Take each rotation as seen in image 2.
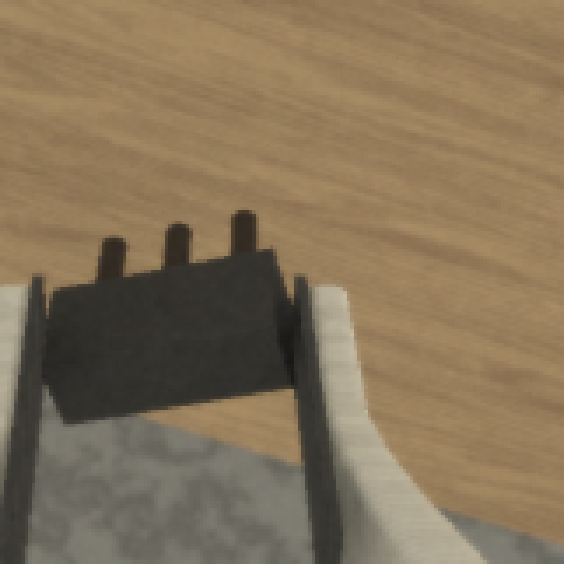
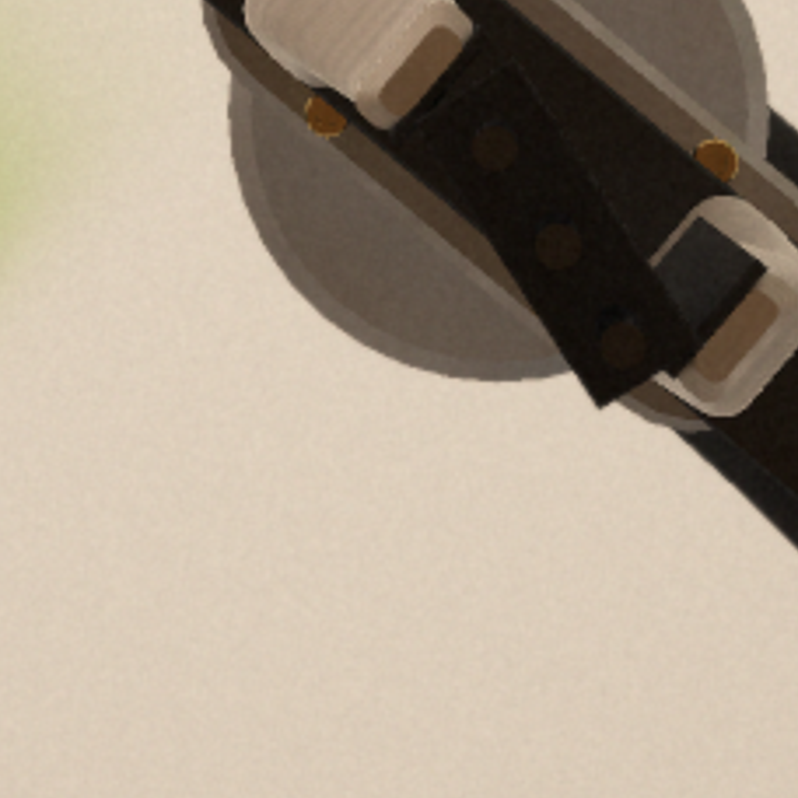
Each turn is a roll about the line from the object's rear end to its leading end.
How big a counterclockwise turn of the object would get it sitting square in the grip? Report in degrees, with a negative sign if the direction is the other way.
17
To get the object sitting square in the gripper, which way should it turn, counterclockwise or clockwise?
Counterclockwise
